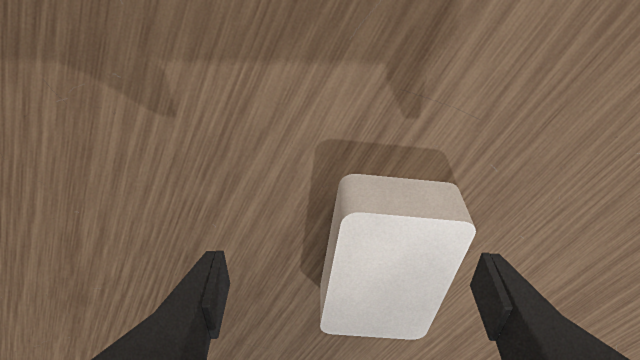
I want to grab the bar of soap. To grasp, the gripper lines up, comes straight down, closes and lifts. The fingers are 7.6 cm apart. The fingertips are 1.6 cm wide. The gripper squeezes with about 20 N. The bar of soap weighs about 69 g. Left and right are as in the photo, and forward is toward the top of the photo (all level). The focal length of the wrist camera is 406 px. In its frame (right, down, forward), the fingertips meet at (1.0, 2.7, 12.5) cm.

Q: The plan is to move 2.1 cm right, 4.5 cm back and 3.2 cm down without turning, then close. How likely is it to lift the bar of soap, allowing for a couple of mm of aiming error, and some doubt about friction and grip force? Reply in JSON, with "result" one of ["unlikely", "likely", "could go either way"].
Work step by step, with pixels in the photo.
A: Open fingertips: (304, 277) and (478, 279)
Their height above the table: 1.4 cm
Way in: clear.
The fingers overlap it by 0.8 cm from their tips.
Width at the pads: 5.0 cm
Once gripped, the pads press on it about 5° from head-on.
Weight: about 69 g
Center of mass: (385, 264), 0.6 cm horizontally from the middle of where it's gripped
The pads can hold that.
Answer: {"result": "likely"}
